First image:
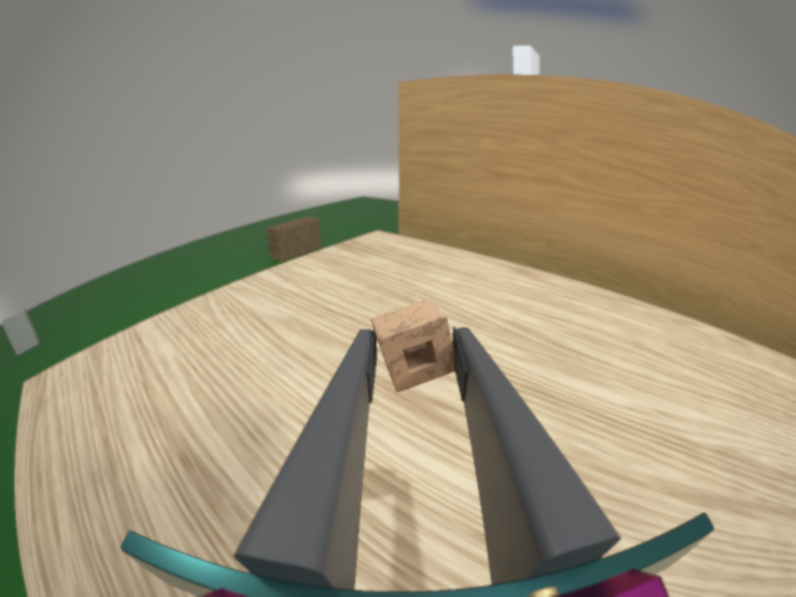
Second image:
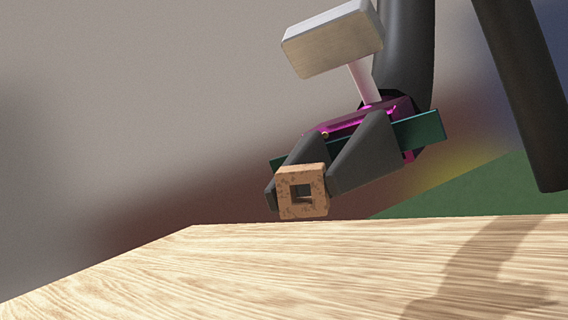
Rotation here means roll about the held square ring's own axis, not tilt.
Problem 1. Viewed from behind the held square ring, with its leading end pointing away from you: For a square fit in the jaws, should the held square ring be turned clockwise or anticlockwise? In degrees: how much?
clockwise, 13°
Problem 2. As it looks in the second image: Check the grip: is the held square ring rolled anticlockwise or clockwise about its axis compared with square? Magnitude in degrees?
clockwise, 13°
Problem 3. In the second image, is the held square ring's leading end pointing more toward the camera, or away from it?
toward
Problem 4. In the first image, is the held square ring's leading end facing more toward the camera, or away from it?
away
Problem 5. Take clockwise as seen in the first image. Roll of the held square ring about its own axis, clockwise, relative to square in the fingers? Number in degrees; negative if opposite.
-13
